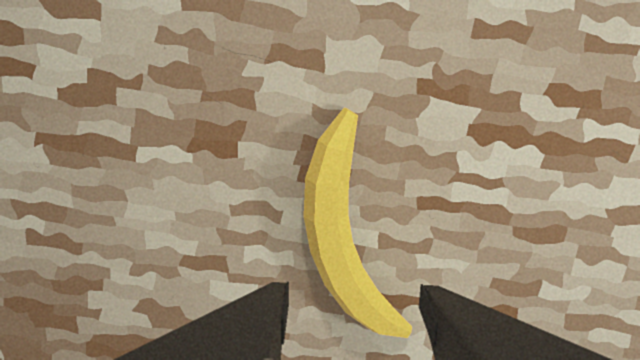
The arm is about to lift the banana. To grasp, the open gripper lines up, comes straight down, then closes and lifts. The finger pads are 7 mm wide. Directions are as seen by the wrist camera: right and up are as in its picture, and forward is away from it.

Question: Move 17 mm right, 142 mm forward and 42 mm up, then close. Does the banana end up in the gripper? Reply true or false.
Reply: false

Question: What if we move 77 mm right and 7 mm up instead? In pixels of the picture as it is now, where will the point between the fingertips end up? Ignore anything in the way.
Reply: (639, 268)

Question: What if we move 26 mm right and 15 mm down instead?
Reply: (449, 350)

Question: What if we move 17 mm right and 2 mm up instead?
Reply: (417, 285)

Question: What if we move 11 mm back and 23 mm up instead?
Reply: (357, 212)
